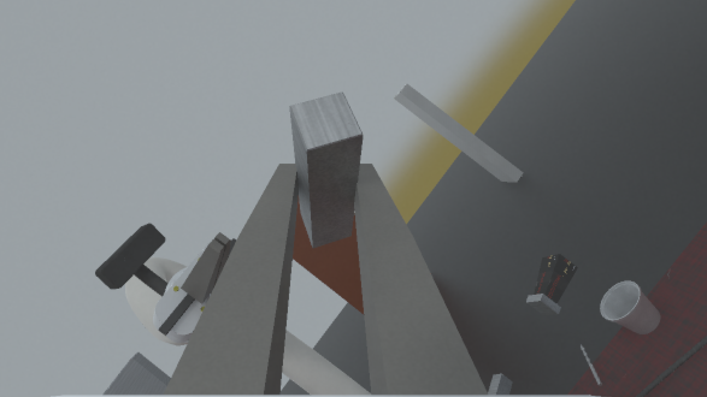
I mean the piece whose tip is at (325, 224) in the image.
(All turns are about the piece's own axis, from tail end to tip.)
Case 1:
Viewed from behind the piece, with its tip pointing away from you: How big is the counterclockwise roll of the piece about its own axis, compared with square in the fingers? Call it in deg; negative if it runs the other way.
19.0

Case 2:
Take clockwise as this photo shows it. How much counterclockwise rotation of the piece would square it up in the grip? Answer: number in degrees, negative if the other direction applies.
-19.0

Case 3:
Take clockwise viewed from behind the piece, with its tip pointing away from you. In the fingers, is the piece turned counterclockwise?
yes
